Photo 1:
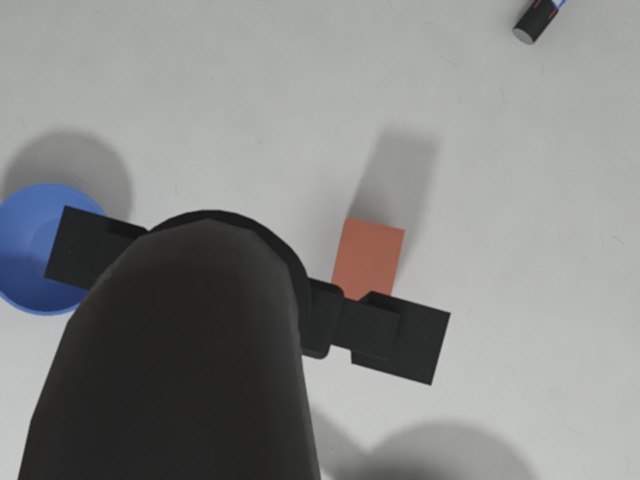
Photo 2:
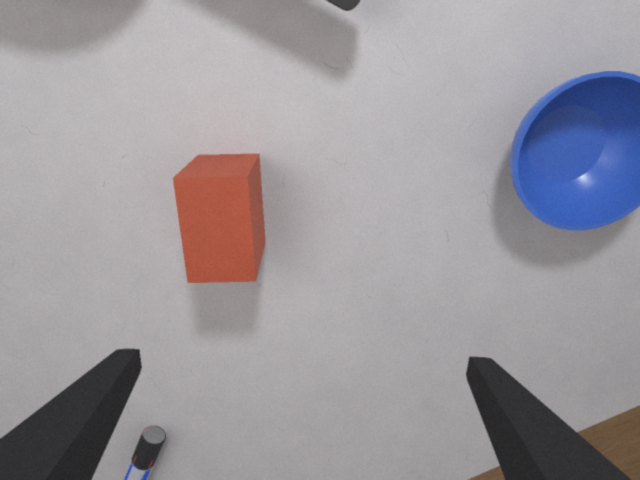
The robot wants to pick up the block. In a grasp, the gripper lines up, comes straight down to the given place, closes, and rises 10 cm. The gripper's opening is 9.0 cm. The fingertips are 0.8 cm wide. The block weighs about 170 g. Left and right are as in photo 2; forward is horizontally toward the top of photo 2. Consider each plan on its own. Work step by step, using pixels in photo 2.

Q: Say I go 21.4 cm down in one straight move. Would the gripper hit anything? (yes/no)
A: Path of the gripper's tip: (305, 361) to (310, 172)
Height above the table: 22.4 cm to 1.0 cm
After 16.2 cm, a finger hits the block at (233, 196).
Answer: yes

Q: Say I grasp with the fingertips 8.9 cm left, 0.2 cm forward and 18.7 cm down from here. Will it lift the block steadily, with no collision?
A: Open fingertips: (100, 176) and (242, 181)
Their height above the table: 3.7 cm
Way in: a finger hits the block at (235, 187).
Answer: No

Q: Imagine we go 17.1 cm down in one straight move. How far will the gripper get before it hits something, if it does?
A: Path of the gripper's tip: (305, 361) to (310, 189)
Height above the table: 22.4 cm to 5.4 cm
After 16.2 cm, a finger hits the block at (233, 196).
Answer: About 16.2 cm

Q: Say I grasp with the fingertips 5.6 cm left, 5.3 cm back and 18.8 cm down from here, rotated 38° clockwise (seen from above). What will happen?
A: Open fingertips: (173, 218) and (281, 294)
Their height above the table: 3.7 cm
Way in: clear.
The fingers overlap it by 2.7 cm from their tips.
They meet a corner or a slope.
That's too steep for friction to hold.
Answer: It slips out as the fingers close.

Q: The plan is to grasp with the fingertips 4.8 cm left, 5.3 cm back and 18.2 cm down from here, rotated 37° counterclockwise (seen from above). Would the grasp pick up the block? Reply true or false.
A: Open fingertips: (188, 295) and (293, 225)
Their height above the table: 4.3 cm
Way in: clear.
The fingers overlap it by 2.1 cm from their tips.
They meet a corner or a slope.
That's too steep for friction to hold.
Answer: false
